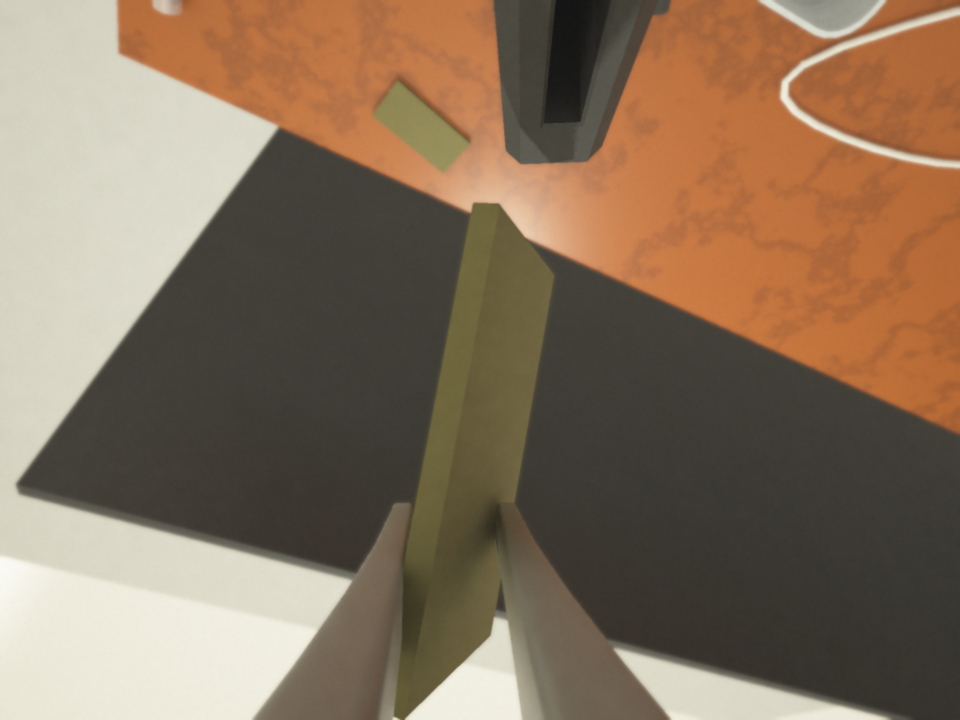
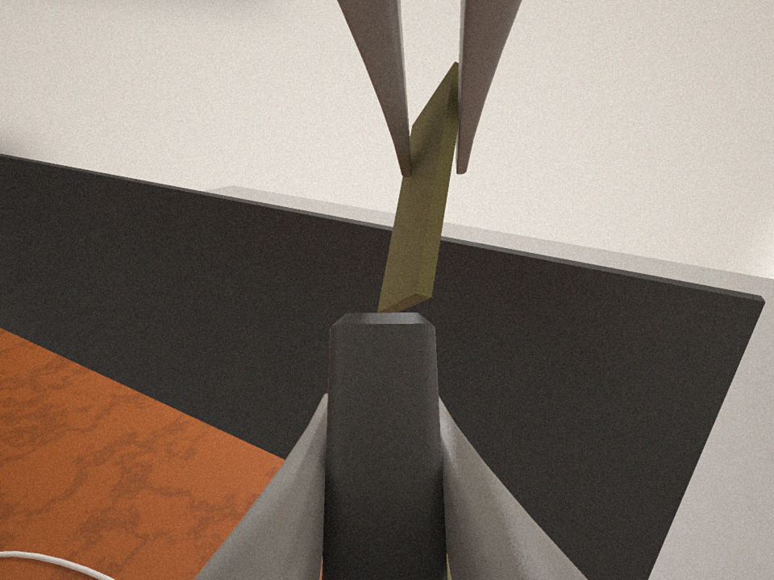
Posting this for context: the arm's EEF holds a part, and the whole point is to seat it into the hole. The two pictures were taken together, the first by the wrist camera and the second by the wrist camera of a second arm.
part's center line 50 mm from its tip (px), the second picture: (432,123)
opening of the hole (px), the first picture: (572,67)
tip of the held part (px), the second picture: (400,306)
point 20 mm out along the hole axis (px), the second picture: (378,246)
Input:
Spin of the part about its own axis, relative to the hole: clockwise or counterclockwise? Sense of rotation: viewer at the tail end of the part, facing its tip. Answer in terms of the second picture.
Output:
counterclockwise
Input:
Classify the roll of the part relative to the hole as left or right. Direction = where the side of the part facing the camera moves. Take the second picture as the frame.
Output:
right
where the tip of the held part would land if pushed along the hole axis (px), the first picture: (519,143)
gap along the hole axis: 14.0 mm
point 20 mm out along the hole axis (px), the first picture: (574,261)
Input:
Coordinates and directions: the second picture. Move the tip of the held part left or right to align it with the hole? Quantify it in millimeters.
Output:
left, 4.7 mm
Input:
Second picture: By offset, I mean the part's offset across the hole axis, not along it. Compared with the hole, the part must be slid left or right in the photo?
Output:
Left
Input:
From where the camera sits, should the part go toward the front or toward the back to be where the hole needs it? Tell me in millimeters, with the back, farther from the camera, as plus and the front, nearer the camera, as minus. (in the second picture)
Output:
-20.6 mm
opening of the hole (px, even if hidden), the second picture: (378,344)
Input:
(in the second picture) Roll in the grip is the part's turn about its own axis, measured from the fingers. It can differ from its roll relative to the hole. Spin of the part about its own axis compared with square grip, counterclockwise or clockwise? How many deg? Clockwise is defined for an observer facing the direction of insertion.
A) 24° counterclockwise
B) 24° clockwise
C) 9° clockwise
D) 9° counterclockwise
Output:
A
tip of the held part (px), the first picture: (520,243)
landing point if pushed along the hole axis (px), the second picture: (402,365)
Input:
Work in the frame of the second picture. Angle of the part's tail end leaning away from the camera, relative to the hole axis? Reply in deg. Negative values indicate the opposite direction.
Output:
-6
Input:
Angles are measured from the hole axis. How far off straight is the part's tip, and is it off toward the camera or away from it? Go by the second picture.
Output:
6°, away from the camera
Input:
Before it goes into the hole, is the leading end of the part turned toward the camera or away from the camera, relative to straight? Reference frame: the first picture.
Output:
away
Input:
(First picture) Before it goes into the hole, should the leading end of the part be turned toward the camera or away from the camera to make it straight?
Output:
toward
